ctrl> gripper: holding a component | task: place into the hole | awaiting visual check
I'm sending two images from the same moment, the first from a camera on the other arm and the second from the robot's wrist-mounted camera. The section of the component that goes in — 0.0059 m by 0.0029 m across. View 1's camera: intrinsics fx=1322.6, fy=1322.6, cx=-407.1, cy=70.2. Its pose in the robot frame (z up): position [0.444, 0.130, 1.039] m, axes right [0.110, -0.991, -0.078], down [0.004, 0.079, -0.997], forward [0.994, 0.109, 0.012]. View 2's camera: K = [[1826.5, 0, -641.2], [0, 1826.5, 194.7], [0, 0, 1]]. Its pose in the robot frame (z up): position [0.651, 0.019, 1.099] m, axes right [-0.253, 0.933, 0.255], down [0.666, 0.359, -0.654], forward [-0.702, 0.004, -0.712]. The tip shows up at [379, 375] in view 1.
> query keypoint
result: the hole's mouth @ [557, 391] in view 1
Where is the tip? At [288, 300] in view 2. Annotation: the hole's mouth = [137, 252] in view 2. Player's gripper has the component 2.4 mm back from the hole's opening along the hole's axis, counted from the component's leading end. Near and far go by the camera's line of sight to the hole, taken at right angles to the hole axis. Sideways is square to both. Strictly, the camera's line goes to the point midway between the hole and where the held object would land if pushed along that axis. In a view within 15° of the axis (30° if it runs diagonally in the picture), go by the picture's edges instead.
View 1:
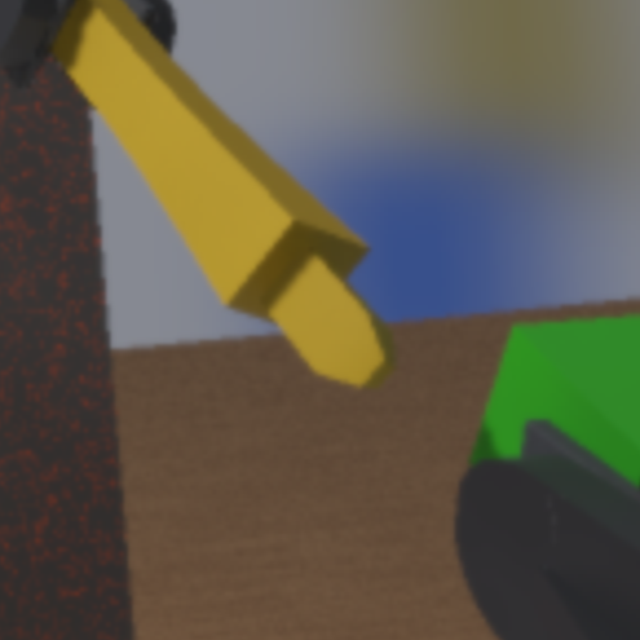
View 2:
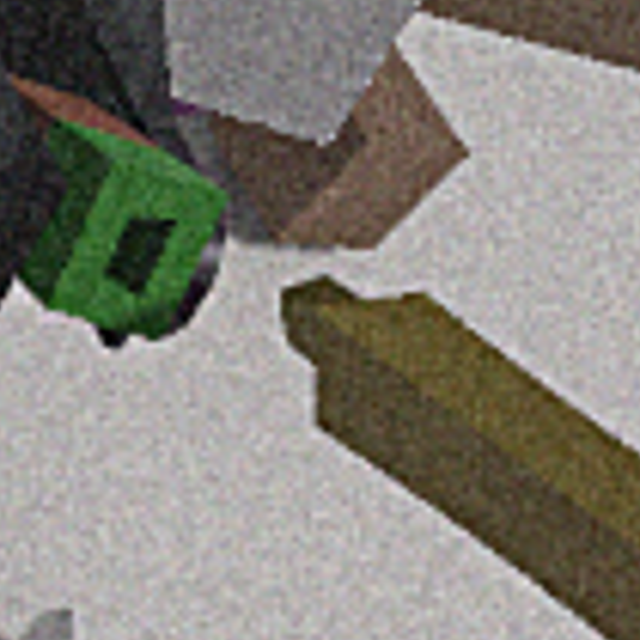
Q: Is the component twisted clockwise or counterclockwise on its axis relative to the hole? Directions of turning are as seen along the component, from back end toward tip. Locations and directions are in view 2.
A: counterclockwise

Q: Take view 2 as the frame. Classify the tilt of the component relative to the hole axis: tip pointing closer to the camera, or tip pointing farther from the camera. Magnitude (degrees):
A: 0°

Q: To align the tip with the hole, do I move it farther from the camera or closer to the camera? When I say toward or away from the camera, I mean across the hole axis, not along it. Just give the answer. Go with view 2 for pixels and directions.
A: closer

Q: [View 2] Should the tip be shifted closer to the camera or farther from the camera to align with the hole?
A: closer

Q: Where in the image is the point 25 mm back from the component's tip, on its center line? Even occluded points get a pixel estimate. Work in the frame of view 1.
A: [217, 182]

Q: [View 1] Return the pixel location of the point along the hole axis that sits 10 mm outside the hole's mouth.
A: [468, 300]

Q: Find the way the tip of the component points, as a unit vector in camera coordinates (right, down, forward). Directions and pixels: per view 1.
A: [0.04, 0.47, -0.88]

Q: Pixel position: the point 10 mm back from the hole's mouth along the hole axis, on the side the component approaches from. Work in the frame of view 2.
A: [194, 299]

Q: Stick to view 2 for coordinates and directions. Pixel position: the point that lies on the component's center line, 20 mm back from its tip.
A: [438, 410]

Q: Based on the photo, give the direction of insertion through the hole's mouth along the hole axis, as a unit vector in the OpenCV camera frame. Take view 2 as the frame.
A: [0.01, -0.30, 0.95]

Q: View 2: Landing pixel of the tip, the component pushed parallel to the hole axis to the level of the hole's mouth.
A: [273, 289]

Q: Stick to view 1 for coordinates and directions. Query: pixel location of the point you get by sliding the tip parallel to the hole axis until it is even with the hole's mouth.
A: [399, 399]

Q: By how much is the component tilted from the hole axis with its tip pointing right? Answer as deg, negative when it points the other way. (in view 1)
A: 0
